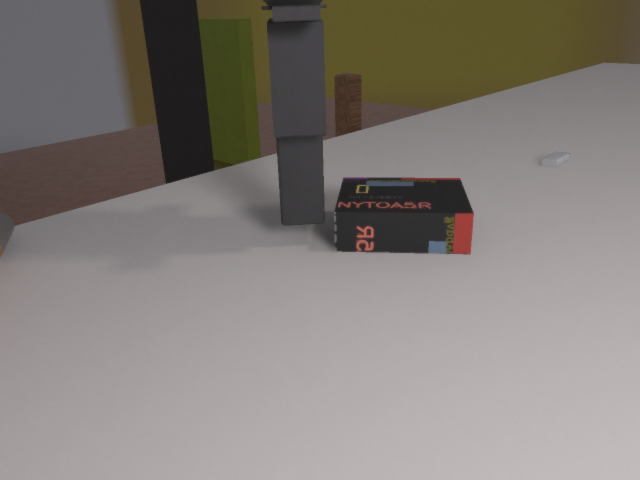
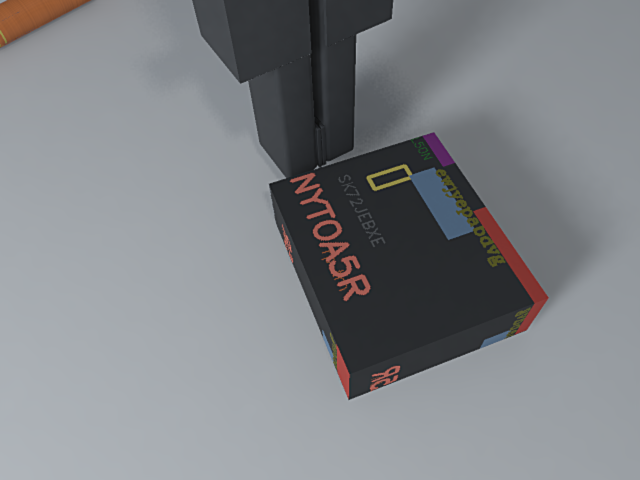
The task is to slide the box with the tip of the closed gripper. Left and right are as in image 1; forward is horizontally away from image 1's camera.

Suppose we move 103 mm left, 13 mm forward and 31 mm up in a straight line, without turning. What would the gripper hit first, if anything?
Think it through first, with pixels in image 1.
Path of the gripper's tip: (302, 216) to (115, 160)
Height above the table: 12 mm to 43 mm
Nothing is in the way.
Answer: Nothing
